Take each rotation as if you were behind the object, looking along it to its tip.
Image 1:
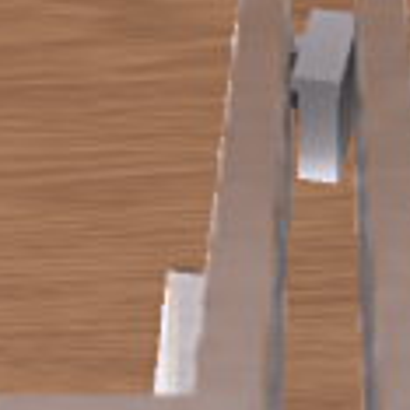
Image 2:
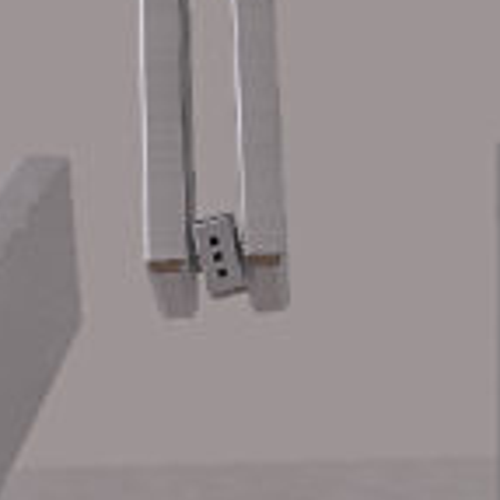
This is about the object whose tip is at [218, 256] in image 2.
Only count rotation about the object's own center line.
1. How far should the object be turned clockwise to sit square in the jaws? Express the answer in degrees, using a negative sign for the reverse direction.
-11
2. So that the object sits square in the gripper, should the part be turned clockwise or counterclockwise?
counterclockwise
